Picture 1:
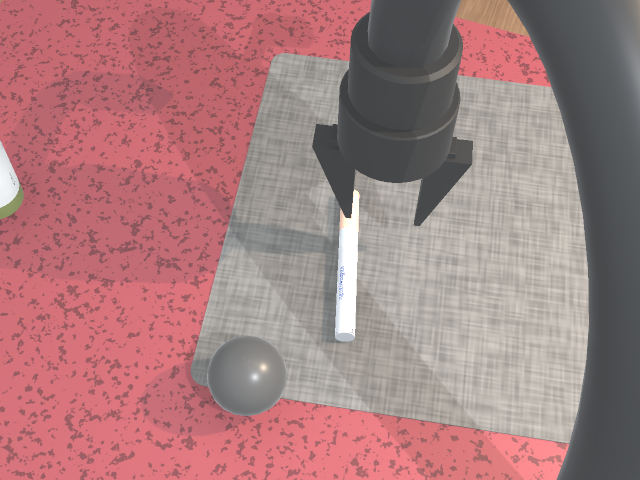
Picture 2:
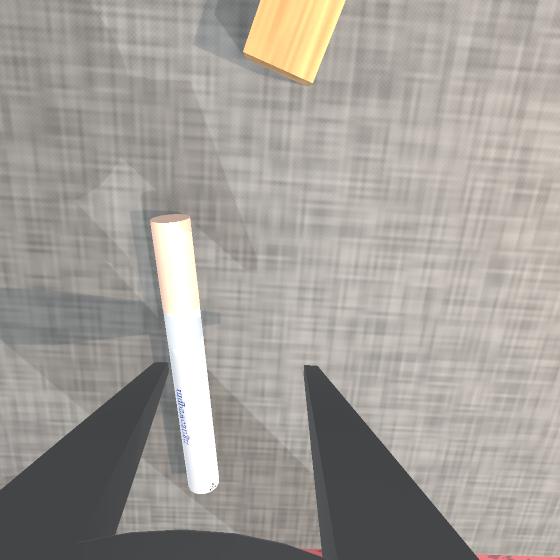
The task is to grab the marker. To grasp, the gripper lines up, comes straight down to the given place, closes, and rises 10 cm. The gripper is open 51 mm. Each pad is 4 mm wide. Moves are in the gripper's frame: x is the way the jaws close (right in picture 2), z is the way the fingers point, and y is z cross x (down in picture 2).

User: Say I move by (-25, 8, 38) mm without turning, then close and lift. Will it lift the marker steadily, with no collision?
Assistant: Yes

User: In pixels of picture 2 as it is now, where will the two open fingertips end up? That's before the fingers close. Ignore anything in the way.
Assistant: (133, 335) and (244, 338)
